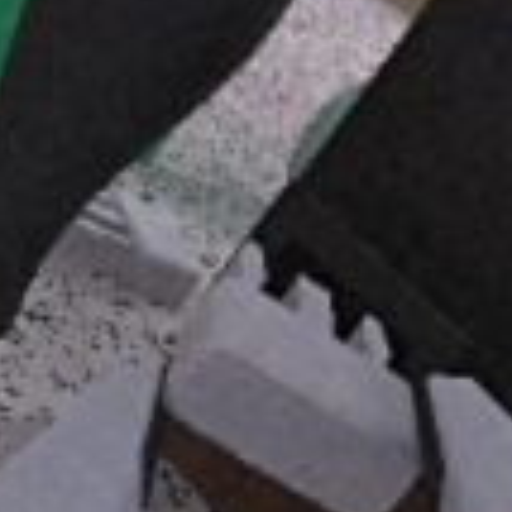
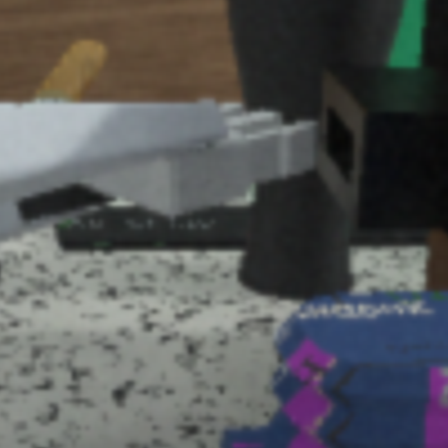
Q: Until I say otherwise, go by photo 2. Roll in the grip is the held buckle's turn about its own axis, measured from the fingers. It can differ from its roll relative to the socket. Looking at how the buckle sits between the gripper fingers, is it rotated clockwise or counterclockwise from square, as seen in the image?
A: Clockwise
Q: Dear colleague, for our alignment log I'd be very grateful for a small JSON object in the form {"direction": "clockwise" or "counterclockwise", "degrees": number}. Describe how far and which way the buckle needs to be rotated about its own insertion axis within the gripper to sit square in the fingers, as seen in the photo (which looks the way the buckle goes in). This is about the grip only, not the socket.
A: {"direction": "counterclockwise", "degrees": 32}
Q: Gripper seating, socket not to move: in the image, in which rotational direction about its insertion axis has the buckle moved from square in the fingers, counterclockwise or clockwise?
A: Clockwise
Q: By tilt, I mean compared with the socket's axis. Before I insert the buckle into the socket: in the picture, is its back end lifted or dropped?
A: Dropped
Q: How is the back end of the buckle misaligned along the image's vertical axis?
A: Tilted down
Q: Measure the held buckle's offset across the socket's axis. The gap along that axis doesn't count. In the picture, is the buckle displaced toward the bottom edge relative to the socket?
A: No
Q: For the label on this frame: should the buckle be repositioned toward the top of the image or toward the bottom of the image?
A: Bottom
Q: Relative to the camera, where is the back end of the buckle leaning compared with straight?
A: Toward the camera
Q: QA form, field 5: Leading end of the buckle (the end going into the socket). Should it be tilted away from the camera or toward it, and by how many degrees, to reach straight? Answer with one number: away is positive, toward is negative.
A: -34°
